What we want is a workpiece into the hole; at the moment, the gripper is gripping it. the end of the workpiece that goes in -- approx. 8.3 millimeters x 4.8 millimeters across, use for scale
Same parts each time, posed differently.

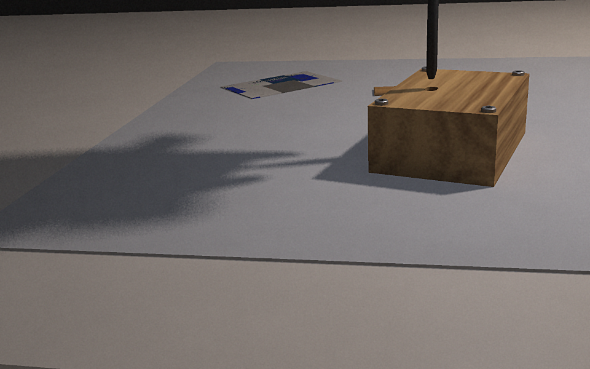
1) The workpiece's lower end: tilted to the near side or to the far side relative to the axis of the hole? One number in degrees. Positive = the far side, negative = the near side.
0
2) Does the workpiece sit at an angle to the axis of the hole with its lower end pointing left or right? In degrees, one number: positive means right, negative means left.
0
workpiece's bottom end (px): (431, 78)

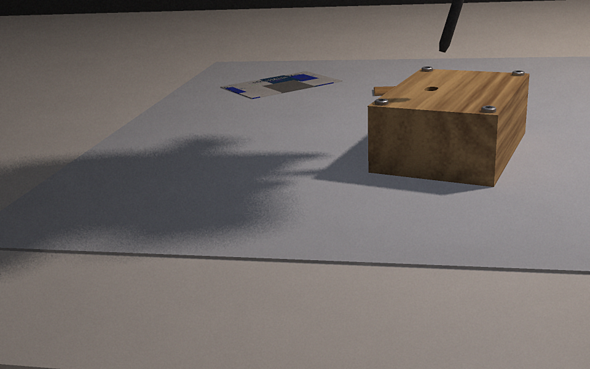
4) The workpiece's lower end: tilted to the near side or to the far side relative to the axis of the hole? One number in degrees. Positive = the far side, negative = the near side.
-12
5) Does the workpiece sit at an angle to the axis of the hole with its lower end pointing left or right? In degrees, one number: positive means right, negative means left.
-16
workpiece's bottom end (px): (442, 51)

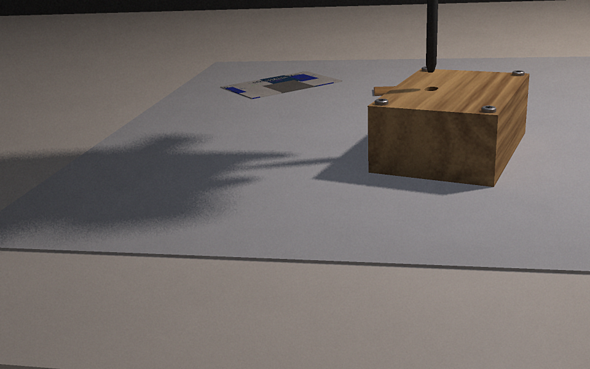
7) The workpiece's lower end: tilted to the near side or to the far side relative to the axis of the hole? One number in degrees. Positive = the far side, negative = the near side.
0
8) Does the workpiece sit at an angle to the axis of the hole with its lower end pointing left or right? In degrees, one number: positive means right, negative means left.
0
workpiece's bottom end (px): (431, 71)

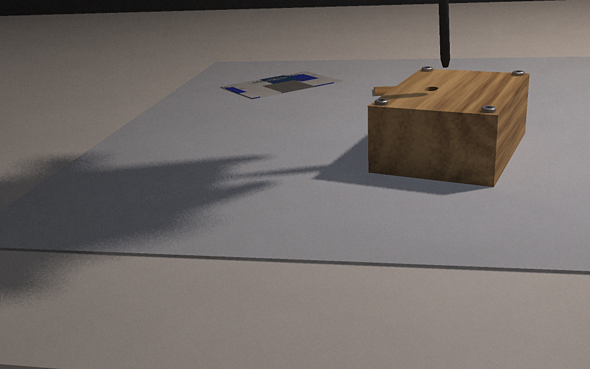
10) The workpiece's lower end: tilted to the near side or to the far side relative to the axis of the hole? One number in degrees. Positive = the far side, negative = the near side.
+1
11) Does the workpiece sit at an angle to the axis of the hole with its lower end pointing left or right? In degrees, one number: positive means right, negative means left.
+3
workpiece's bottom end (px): (445, 66)

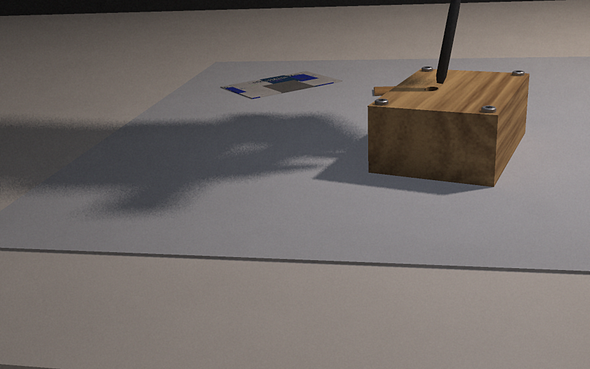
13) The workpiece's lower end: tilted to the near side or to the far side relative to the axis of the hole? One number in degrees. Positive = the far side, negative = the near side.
-14
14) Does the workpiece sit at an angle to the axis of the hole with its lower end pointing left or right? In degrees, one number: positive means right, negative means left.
-10
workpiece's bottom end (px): (439, 83)

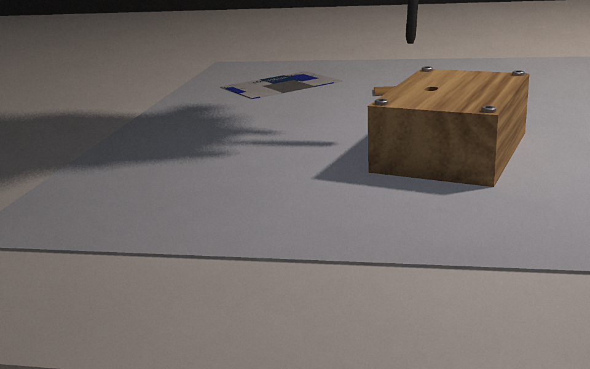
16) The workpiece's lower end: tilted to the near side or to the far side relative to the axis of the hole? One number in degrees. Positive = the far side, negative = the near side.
-12
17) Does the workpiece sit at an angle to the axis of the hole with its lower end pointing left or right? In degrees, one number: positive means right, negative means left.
-3
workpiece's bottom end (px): (410, 43)

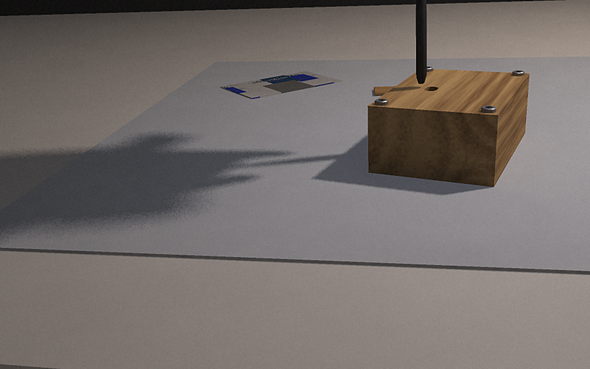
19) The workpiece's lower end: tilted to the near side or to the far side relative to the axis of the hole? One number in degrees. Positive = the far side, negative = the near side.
+2
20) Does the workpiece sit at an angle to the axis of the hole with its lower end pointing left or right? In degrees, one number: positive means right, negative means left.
+1
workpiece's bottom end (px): (421, 82)

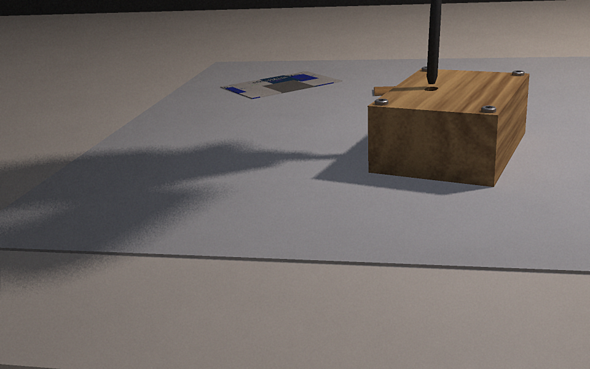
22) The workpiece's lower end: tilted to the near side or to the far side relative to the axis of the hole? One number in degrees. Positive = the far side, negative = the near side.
-6
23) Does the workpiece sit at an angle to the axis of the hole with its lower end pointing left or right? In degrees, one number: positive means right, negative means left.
-2
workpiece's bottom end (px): (431, 83)
